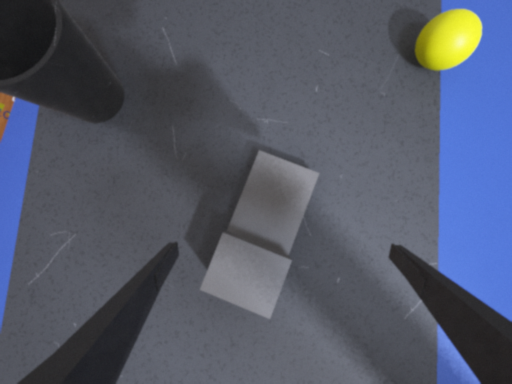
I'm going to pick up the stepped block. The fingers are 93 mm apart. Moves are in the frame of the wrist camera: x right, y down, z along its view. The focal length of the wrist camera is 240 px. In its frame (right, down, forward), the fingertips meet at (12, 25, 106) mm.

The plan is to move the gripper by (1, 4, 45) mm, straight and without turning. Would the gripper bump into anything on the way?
No

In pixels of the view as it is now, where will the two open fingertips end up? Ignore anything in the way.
(202, 238) and (350, 239)

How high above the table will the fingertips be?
57 mm
